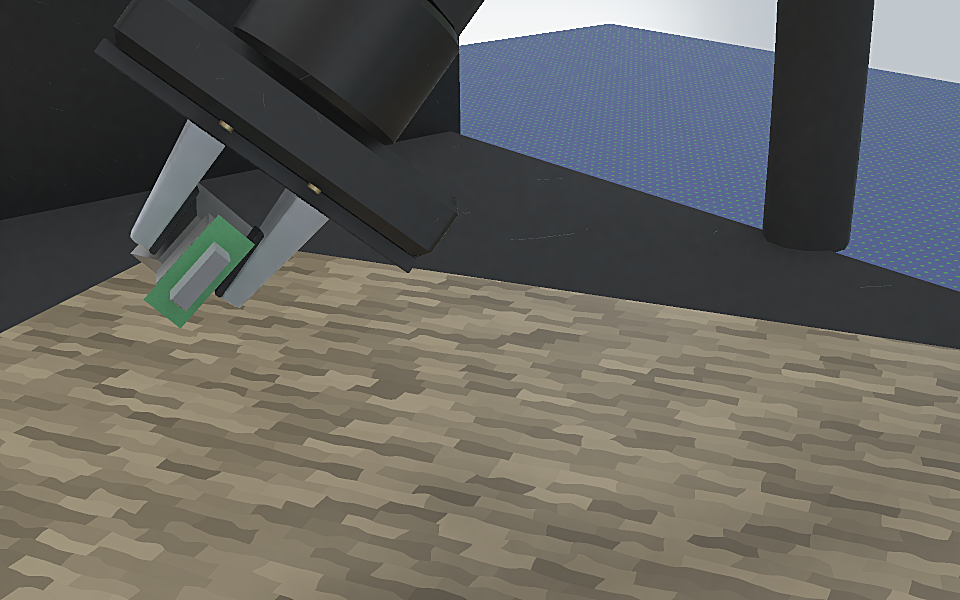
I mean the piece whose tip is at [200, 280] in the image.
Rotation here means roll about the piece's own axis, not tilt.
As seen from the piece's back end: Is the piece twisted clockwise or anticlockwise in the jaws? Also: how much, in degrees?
5.9° anticlockwise
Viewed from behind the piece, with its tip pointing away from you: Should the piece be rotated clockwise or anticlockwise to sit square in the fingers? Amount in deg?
5.9° clockwise
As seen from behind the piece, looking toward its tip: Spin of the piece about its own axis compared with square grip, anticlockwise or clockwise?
Anticlockwise
